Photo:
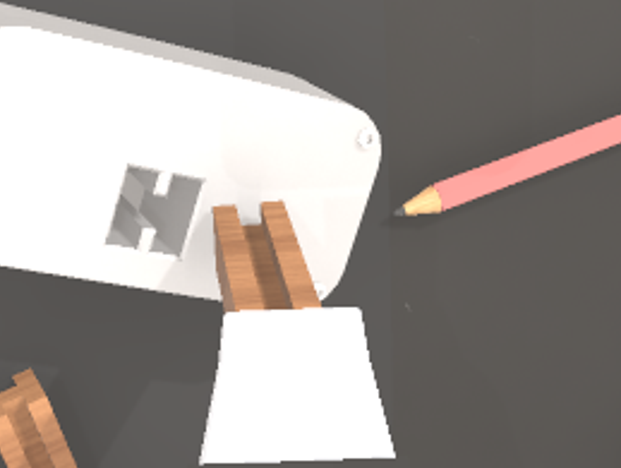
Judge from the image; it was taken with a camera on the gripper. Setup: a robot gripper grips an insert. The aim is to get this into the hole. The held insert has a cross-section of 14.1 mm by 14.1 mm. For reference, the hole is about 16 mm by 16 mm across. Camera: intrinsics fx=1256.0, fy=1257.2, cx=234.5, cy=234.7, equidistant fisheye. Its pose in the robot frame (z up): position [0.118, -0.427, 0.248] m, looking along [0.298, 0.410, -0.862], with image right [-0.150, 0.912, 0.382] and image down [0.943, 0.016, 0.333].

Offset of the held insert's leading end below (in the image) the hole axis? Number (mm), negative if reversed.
6.1
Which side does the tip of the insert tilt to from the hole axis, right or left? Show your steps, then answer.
Tip at [249, 235]
30 mm back along its center line: [268, 303]
If it were straight, that would be at [314, 291]
The difference has a component of 44.1 px left
At about 5.16 px/mm, that's 44.1 / 5.16 = 8.5 mm
Its back end leans asin(8.5 / 30) = 16° that way, so its tip points right
Answer: right
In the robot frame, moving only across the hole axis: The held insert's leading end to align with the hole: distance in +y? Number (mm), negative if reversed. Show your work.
Move right ≈ -18.3 mm, along [-0.16, 0.99, 0.00]
Move down in the image ≈ -6.1 mm, along [0.99, 0.16, 0.00]
y: -18.3 × 0.99 + -6.1 × 0.16 = -19.1 mm
Answer: -19.1
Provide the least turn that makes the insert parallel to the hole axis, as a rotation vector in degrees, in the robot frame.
[-16, -5, 0]
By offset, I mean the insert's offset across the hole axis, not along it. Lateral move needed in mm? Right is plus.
-18.3 mm
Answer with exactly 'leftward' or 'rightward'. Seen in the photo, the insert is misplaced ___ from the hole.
rightward
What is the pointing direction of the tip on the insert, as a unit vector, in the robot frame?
[-0.09, 0.27, -0.96]
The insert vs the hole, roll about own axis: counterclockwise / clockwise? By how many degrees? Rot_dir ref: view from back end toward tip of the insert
counterclockwise, 21 degrees
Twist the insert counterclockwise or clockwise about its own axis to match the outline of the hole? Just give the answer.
clockwise
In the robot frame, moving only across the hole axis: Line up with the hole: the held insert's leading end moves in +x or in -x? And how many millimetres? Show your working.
Move right ≈ -18.3 mm, along [-0.16, 0.99, 0.00]
Move down in the image ≈ -6.1 mm, along [0.99, 0.16, 0.00]
x: -18.3 × -0.16 + -6.1 × 0.99 = -3.1 mm
Answer: -x, 3.1 mm
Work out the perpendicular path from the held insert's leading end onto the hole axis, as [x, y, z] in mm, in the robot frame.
[-3.0, -19.0, 0.0]
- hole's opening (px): [156, 213]
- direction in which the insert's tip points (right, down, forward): [-0.10, -0.40, 0.91]
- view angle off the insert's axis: 25 degrees
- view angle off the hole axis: 27 degrees
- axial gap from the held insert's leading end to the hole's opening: 3.5 mm
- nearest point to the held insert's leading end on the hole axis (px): [162, 219]
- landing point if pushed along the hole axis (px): [242, 230]
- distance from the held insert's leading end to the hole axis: 19.3 mm
